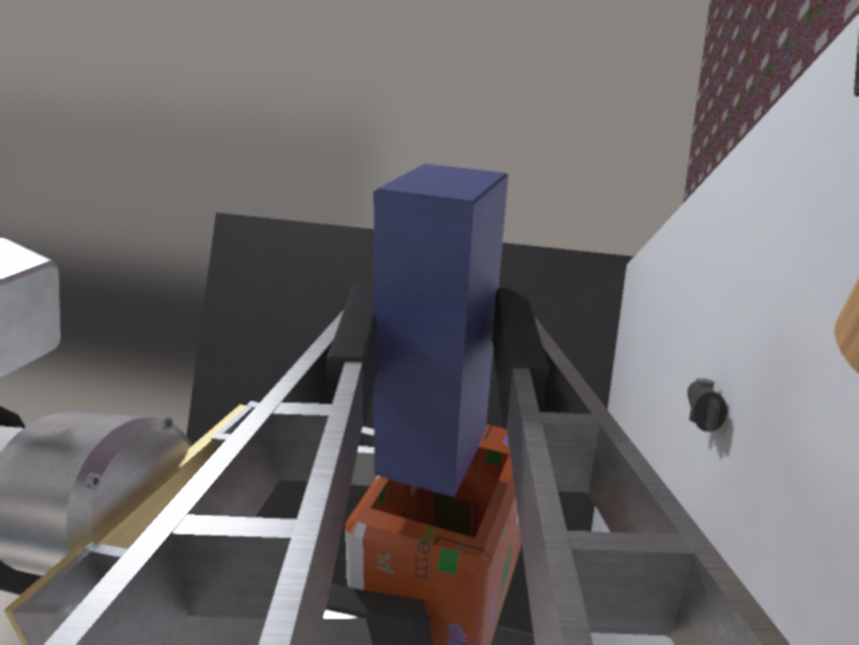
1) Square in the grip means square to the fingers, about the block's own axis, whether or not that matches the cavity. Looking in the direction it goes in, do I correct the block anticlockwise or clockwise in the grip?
anticlockwise

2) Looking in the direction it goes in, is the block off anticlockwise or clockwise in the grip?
clockwise

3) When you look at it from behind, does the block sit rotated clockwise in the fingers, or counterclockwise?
clockwise

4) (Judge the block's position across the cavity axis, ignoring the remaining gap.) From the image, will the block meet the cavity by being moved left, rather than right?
No

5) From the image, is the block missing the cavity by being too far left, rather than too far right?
Yes

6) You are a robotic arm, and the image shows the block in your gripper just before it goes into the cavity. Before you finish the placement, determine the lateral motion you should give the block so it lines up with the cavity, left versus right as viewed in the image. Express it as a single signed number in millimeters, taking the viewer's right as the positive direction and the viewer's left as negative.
+3 mm
